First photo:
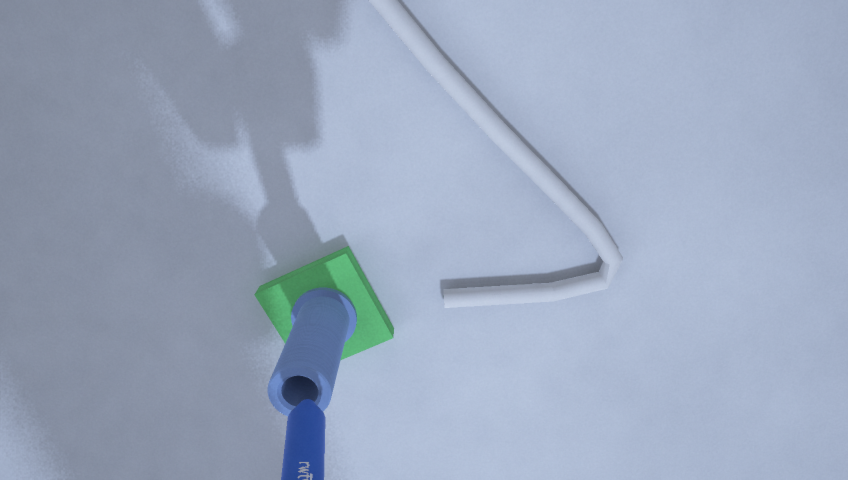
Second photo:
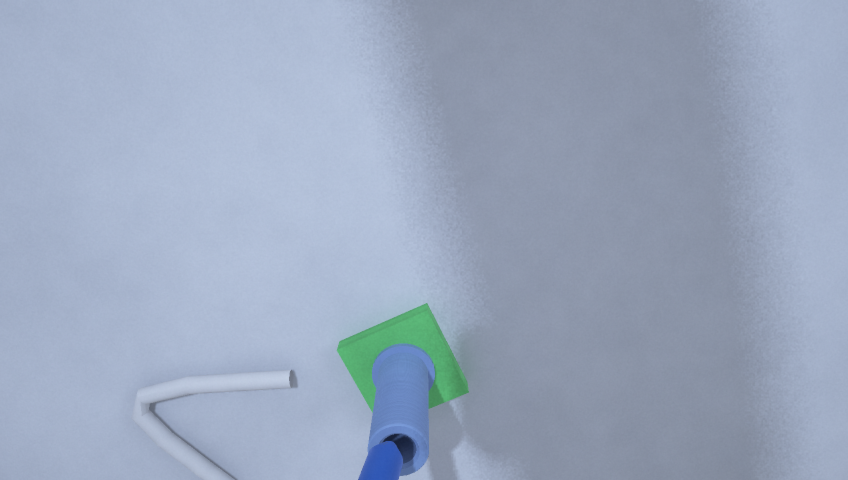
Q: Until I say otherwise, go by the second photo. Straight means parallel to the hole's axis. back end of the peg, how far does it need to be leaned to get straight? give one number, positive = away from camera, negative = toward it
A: +3°
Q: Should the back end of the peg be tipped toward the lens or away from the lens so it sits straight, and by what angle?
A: Away from the lens, 3°
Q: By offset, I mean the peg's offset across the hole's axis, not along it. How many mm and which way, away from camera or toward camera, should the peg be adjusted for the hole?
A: 2.0 mm away from the camera.
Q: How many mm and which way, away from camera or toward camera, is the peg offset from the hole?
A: 2.0 mm toward the camera.
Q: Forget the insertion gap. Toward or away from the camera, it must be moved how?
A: Away from the camera
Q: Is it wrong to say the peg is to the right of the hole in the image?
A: Yes
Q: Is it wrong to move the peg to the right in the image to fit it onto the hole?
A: No
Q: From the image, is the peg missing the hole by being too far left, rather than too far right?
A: Yes
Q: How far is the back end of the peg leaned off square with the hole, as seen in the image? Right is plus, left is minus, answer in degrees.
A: -8°
